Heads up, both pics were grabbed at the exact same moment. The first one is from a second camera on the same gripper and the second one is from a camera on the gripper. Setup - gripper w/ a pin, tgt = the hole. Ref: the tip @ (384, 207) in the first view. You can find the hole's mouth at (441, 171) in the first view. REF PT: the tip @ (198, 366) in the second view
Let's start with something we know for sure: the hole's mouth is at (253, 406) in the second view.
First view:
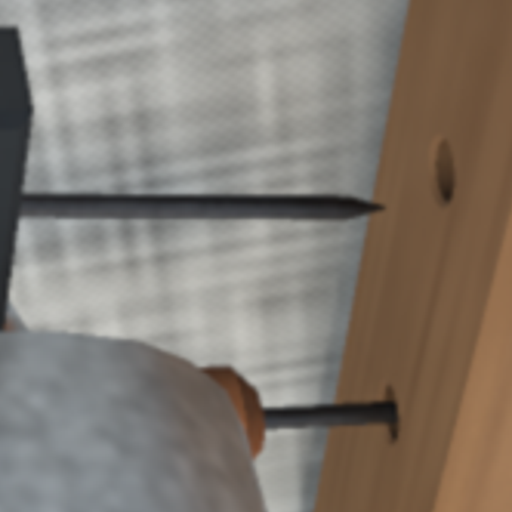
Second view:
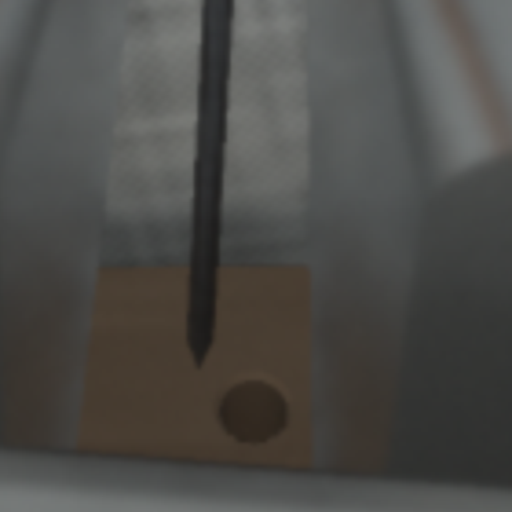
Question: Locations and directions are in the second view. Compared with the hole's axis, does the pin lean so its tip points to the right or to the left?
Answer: left

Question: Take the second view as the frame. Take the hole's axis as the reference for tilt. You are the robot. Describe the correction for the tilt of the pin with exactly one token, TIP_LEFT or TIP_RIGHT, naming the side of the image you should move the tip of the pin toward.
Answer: TIP_RIGHT
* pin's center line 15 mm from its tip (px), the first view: (194, 206)
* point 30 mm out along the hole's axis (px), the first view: (48, 194)
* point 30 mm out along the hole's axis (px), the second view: (236, 75)
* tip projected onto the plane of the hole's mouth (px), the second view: (201, 402)
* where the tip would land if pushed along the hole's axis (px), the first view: (431, 205)

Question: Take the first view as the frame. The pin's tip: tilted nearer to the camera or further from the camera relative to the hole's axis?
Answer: further
